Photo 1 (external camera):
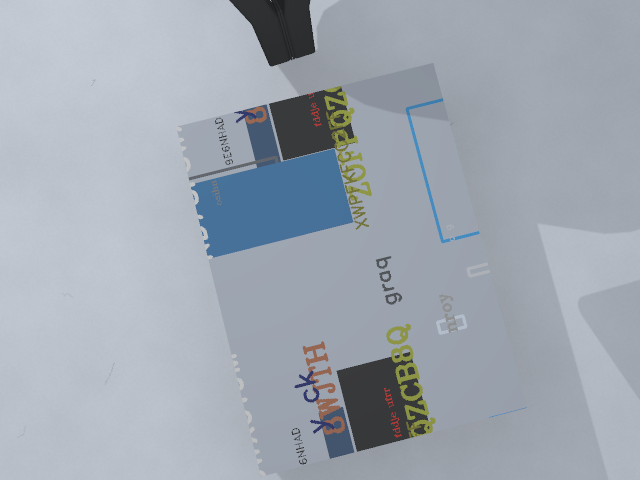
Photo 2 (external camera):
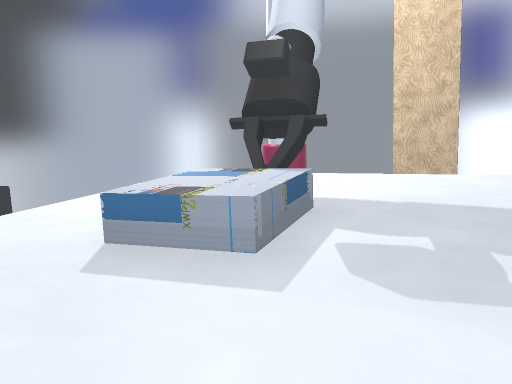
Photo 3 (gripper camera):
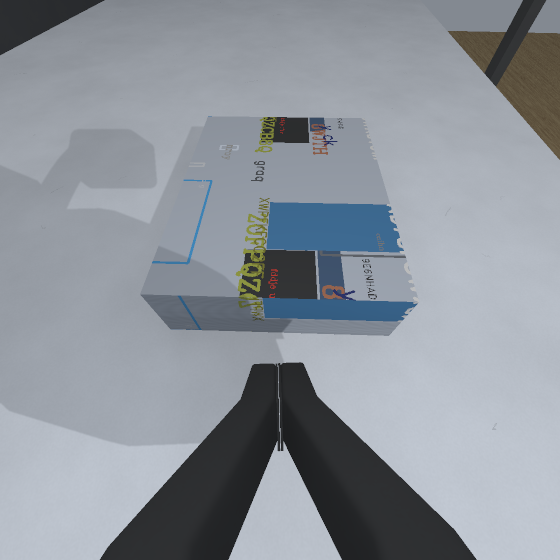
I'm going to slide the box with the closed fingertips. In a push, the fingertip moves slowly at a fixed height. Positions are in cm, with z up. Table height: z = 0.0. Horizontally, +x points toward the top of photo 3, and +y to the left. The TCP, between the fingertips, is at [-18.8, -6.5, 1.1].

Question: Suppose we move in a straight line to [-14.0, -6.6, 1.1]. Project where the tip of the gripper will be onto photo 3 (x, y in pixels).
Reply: [281, 276]

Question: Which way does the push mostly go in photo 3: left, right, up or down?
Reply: up

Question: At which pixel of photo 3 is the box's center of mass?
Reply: [282, 207]

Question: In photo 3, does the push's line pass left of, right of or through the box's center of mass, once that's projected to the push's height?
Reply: Through it

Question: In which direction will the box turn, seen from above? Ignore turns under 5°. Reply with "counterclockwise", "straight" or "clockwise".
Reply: straight

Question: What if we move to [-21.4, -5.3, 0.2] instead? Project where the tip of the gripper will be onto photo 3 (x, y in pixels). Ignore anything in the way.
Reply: [245, 469]

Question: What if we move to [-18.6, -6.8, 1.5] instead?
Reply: [286, 373]
